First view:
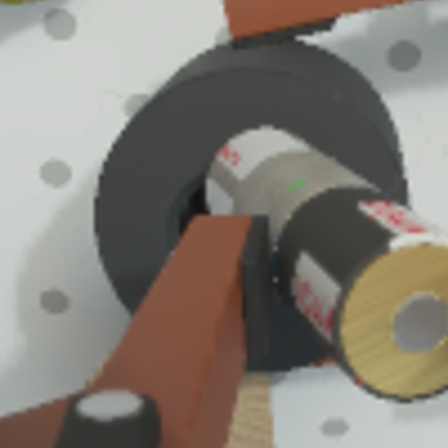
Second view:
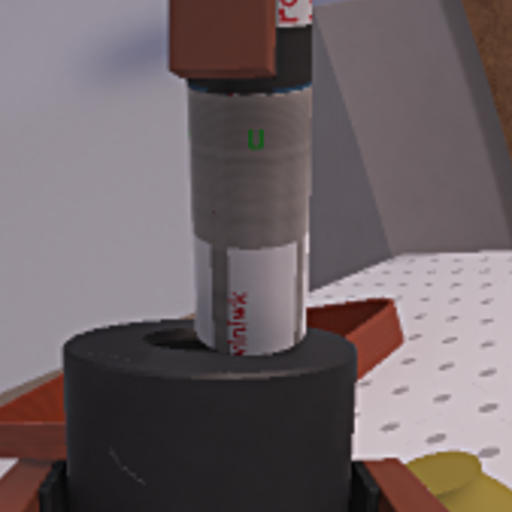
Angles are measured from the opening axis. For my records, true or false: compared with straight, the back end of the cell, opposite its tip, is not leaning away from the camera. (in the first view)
True

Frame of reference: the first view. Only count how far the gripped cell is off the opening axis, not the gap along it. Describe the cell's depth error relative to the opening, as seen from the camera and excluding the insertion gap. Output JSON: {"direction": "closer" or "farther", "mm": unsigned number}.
{"direction": "closer", "mm": 10}

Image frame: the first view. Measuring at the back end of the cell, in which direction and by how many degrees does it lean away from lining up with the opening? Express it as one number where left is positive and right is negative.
-17°

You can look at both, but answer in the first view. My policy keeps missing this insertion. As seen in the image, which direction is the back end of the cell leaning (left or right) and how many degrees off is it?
Right, 17 degrees

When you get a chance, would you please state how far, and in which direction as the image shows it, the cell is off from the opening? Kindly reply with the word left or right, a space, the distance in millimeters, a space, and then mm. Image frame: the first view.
right 2 mm
